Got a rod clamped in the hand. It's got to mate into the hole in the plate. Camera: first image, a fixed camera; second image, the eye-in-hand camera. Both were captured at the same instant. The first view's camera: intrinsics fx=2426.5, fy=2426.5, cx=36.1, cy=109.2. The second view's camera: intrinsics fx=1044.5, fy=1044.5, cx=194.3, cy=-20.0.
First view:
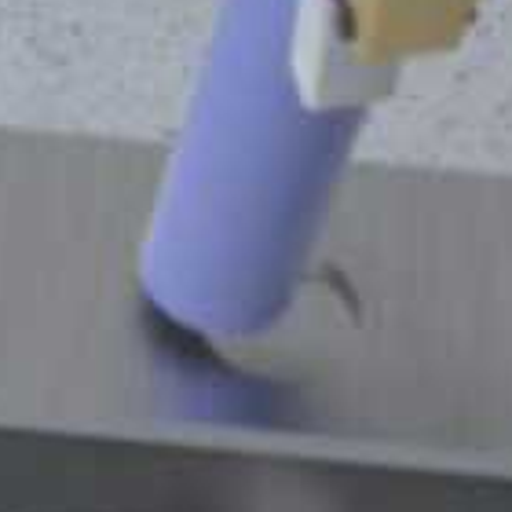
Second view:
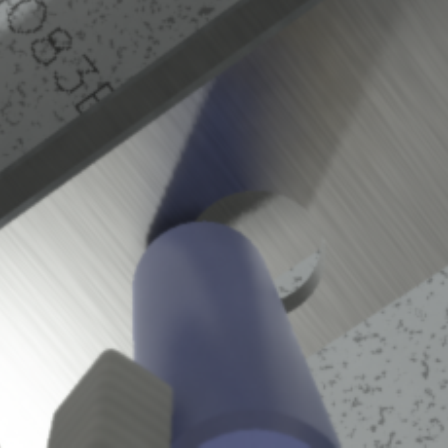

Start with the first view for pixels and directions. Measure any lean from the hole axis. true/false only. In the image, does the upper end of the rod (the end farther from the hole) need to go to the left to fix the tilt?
true
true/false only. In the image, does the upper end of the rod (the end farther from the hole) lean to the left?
false
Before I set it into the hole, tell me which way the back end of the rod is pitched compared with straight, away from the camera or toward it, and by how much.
Away from the camera by 5.5°
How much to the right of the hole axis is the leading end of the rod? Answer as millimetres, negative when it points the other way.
-10.8
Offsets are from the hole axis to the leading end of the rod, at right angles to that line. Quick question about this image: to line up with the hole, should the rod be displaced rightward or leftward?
It should be displaced rightward.
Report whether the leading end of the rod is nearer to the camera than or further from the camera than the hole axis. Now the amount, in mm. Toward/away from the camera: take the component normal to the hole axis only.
1.9 mm further
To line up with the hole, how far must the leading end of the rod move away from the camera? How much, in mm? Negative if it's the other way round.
-1.9
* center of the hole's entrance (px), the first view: (280, 310)
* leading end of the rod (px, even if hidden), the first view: (215, 279)
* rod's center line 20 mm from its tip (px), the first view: (244, 197)
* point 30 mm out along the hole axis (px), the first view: (297, 195)
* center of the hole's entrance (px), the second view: (254, 256)
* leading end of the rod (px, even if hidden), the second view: (200, 287)
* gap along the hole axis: 3.3 mm
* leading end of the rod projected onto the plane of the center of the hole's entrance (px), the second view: (200, 278)
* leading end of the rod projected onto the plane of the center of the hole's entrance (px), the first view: (214, 291)
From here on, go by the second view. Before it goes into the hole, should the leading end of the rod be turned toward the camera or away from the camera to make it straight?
toward
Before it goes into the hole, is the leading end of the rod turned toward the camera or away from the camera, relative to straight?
away
